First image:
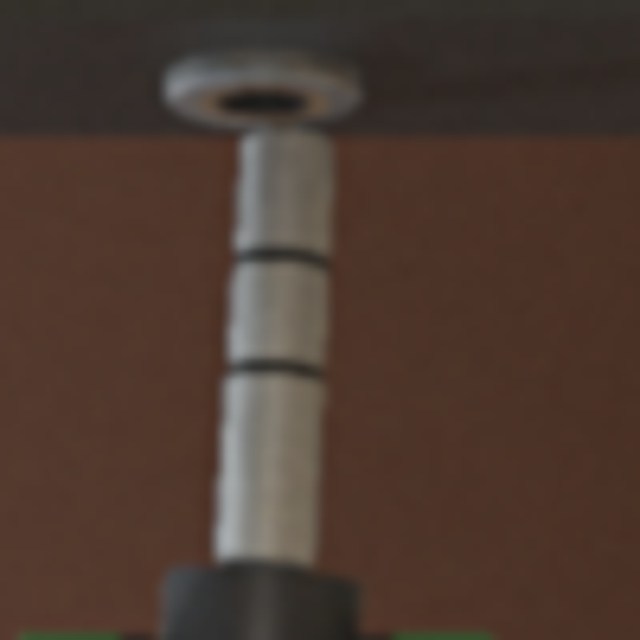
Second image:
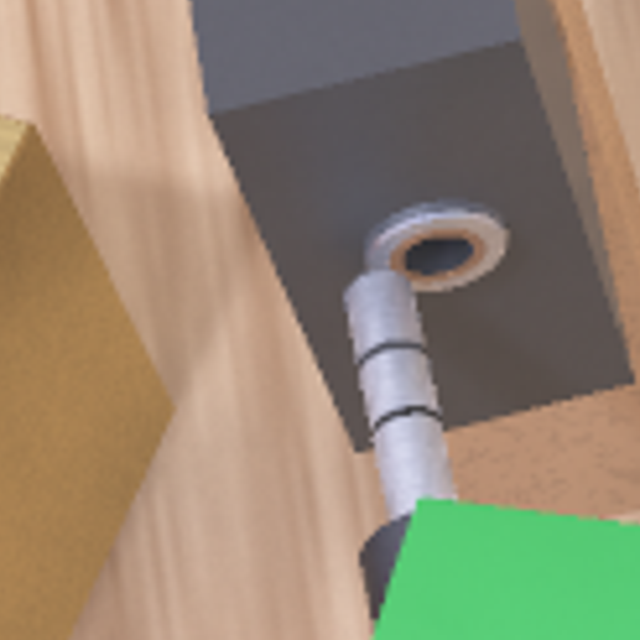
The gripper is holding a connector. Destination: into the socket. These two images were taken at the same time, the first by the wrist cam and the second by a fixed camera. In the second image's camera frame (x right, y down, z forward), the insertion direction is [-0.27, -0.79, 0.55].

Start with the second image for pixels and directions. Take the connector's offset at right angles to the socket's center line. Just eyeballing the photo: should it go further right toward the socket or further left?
It should go further right.
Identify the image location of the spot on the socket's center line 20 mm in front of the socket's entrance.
[472, 435]
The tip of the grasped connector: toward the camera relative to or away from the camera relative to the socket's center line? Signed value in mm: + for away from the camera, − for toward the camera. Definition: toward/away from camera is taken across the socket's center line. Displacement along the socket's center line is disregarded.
2.5
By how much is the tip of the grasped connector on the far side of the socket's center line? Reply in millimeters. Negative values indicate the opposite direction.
2.5
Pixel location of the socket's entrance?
[437, 255]
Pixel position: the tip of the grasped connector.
[376, 283]
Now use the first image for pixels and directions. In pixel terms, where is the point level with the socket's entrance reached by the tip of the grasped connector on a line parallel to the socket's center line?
[289, 128]
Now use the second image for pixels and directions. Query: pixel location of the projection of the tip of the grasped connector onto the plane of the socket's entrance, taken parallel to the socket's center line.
[376, 281]
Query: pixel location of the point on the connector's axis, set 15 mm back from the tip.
[403, 413]
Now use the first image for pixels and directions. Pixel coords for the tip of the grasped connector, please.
[289, 132]
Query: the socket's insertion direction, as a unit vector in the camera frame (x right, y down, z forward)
[0.00, -0.90, 0.43]
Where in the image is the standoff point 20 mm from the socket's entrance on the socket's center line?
[264, 403]
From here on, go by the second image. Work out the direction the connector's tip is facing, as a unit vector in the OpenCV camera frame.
[-0.29, -0.75, 0.59]
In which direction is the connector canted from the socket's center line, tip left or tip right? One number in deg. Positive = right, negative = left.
-1
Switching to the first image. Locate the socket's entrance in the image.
[263, 103]
